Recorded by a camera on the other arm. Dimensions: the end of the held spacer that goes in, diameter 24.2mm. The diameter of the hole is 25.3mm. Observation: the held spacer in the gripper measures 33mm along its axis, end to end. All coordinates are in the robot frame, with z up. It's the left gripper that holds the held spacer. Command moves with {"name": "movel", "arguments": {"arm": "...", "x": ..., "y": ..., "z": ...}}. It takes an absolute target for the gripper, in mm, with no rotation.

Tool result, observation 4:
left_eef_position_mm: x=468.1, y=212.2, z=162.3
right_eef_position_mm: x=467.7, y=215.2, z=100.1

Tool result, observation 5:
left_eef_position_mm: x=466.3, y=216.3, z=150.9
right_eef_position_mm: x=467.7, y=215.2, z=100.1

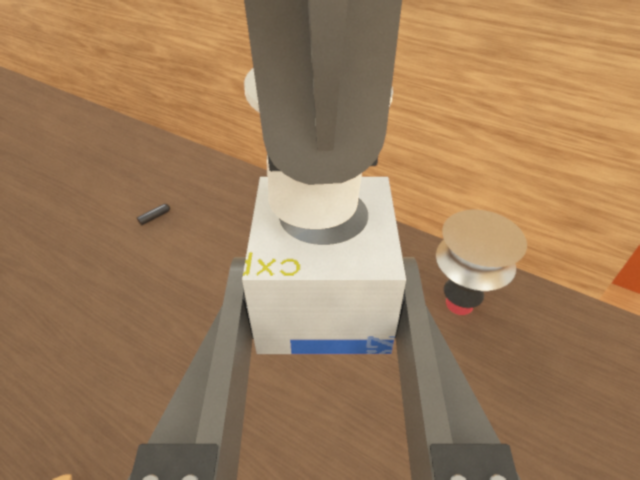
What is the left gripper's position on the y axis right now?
216.3 mm
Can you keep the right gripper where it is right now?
{"name": "movel", "arguments": {"arm": "right", "x": 467.7, "y": 215.2, "z": 100.1}}
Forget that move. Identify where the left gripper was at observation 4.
x=468.1, y=212.2, z=162.3
